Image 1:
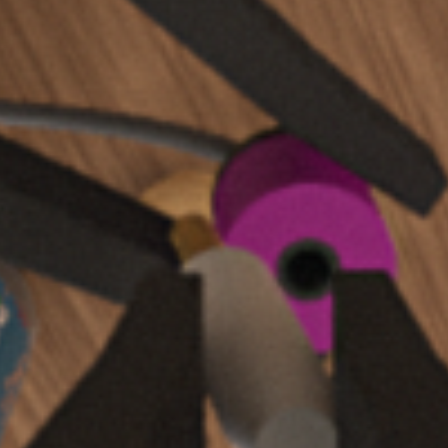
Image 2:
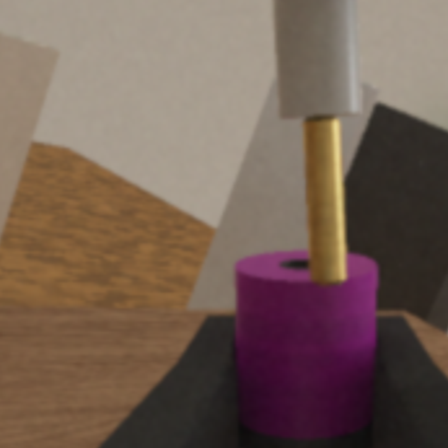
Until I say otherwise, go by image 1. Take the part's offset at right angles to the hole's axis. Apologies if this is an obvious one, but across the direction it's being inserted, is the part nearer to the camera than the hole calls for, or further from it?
nearer
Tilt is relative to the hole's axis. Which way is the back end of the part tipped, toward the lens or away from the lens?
Away from the lens
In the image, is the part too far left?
Yes
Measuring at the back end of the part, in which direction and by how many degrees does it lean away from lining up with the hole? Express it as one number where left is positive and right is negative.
-6.8°
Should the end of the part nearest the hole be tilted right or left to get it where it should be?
right
